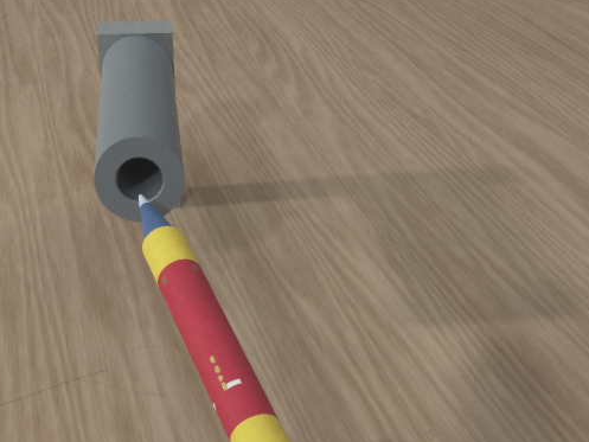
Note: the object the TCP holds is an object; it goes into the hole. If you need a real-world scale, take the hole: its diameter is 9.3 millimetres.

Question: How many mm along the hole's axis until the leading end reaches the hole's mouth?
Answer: 5.2 mm

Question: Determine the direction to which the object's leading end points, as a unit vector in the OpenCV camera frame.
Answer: [-0.35, -0.70, 0.62]

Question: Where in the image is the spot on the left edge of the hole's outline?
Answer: [116, 180]

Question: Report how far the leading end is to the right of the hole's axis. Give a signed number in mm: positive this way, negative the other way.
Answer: +0.1

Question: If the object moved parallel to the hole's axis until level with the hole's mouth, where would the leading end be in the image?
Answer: [140, 185]

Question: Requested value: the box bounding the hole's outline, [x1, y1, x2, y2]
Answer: [116, 158, 162, 201]

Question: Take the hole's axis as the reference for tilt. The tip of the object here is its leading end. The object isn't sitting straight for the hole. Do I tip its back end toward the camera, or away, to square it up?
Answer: Toward

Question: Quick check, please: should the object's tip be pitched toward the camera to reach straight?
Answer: No

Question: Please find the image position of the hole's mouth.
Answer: [139, 180]

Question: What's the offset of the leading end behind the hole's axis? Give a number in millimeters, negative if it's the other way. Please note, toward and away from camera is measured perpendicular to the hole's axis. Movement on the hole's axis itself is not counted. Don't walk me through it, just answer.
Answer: +1.1

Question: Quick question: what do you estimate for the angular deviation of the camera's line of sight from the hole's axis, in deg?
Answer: 22 degrees

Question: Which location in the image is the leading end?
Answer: [140, 196]

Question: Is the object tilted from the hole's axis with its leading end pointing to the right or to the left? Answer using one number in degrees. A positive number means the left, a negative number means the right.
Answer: +15

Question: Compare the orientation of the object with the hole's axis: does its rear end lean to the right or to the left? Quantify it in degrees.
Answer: Right, 15 degrees
